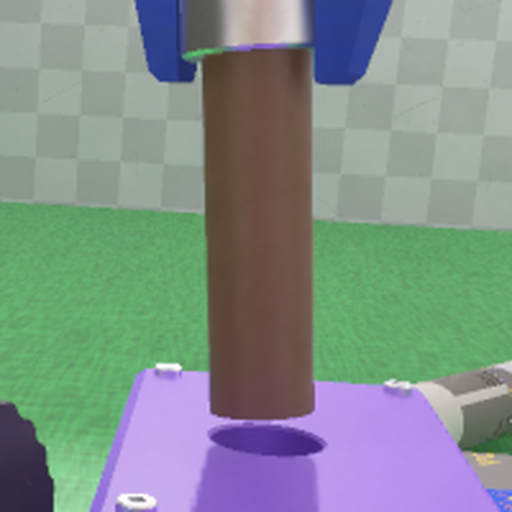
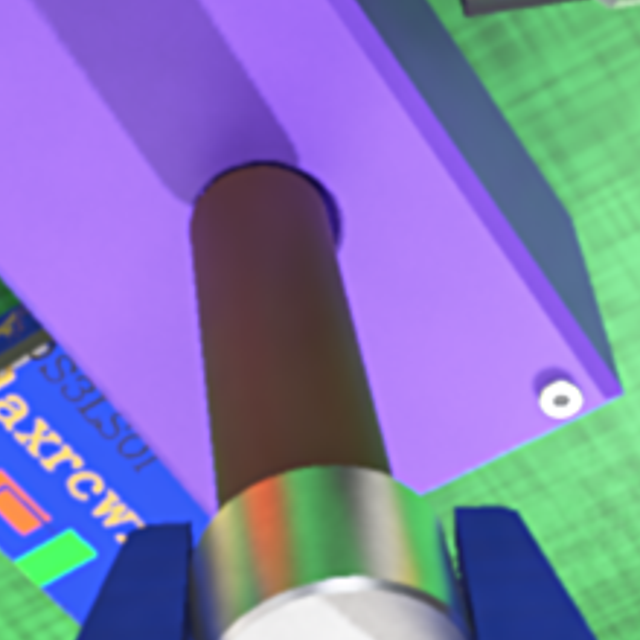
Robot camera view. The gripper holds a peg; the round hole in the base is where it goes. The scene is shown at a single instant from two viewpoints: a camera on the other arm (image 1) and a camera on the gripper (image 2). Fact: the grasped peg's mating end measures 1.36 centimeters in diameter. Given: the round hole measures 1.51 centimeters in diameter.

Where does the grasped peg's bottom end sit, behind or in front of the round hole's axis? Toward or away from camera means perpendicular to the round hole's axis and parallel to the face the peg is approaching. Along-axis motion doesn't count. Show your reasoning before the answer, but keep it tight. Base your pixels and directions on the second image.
The second image: tip at (258, 226), round hole at (266, 228)
The first image: tip at (261, 410), round hole at (266, 438)
Let g be the gap along the axis, d the offset away from the second image's camera, and s the offset to the right in the second image
s ≈ -0.8 mm
In the second image it looks -0.1 mm out along the axis: 0.54 g + 0.84 d = -0.1
In the first image it looks 3.6 mm out along the axis: 0.96 g + 0.23 d + 0.14 s = 3.6
Solving: g = 4.6 mm, d = -3.1 mm
Answer: In front
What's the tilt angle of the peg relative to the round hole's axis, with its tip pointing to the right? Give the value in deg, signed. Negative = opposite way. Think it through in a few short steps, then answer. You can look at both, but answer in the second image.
Tip at (258, 226)
50 mm back along its center line: (327, 616)
If it were straight, that would be at (242, 623)
The difference has a component of 85.0 px to the right
At about 14.58 px/mm, that's 85.0 / 14.58 = 5.8 mm
Its tail end leans asin(5.8 / 50) = 7° that way, so its tip points to the left
Answer: -7
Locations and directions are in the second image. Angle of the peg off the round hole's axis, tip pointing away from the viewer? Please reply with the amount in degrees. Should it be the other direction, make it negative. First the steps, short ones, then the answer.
If it were straight, the peg would be seen about 33° from end-on
It's seen about 33° from end-on
Its tail end leans 33 - 33 = 0°
Answer: 0
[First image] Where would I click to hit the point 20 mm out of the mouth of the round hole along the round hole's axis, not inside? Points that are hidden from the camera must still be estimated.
(280, 291)
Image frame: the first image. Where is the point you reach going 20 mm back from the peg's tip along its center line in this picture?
(259, 257)
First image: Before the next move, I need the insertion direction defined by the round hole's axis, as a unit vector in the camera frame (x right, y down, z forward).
[-0.04, 0.97, 0.25]
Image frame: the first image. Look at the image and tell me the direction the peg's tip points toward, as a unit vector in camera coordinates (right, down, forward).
[0.05, 0.98, 0.18]
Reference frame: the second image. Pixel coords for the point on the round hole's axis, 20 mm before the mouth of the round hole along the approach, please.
(262, 349)
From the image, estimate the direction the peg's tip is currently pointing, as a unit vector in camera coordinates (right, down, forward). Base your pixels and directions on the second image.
[-0.13, -0.42, 0.90]
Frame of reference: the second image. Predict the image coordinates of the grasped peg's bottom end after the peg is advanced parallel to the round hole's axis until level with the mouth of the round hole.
(259, 201)
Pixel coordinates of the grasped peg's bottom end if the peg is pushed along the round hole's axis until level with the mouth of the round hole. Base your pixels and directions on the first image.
(258, 444)
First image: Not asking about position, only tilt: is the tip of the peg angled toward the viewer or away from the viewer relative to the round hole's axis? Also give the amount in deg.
3 degrees toward
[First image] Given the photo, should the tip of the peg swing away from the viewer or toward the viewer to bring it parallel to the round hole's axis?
Away
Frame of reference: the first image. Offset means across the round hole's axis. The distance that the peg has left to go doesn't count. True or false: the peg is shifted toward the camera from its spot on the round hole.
True
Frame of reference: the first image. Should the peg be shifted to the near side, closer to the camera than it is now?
No
